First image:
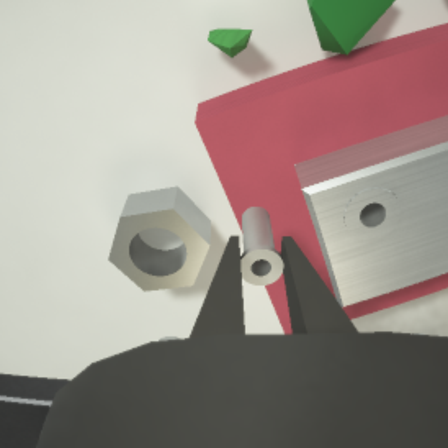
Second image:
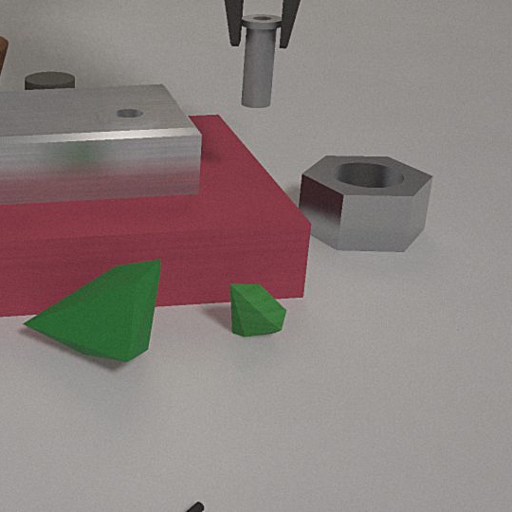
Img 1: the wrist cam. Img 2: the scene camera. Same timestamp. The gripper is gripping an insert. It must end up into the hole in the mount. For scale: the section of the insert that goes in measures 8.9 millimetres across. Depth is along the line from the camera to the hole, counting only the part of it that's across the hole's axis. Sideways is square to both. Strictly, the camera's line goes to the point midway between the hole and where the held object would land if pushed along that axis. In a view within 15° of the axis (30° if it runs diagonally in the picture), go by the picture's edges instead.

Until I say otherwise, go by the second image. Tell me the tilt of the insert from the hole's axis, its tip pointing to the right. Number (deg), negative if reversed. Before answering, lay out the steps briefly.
Tip at [255, 104]
20 mm back along its center line: [260, 39]
If it were straight, that would be at [260, 39]
The difference has a component of 0.0 px to the right
At about 3.4 px/mm, that's 0.0 / 3.4 = 0.0 mm
Its tail end leans asin(0.0 / 20) = 0° that way
So: 0
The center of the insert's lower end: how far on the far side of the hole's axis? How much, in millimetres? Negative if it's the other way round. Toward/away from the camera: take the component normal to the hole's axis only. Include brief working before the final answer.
The second image: tip at [255, 104], hole at [128, 113]
The first image: tip at [255, 218], hole at [373, 215]
Let g be the gap along the axis, d the offset away from the second image's camera, and s the offset to the right in the second image
s ≈ 39.7 mm
In the second image it looks 3.0 mm out along the axis: 0.96 g + 0.29 d - 0.02 s = 3.0
In the first image it looks -16.4 mm out along the axis: 0.56 g + 0.74 d - 0.37 s = -16.4
Solving: g = 6.0 mm, d = -6.9 mm
So: -6.9
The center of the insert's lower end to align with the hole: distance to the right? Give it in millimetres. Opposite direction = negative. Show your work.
Tip at [255, 104], hole at [128, 113]
Gap along the axis ≈ 6.1 mm
Pushed straight in, it lands at [254, 123]
Its miss has a component of 126.1 px to the right
Scale that way ≈ 3.17 px/mm
Offset = 126.1 / 3.17 = 39.8 mm
So: -39.8
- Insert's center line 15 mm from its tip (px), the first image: [258, 245]
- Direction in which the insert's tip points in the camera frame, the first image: [0.03, -0.54, 0.84]
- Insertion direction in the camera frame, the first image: [0.03, -0.54, 0.84]
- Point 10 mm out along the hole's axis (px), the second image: [128, 83]
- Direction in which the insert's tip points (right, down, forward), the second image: [0.02, 0.90, 0.44]
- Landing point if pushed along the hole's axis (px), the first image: [254, 209]
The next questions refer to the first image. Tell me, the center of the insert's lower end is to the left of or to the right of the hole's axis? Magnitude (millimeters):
36.7 mm left
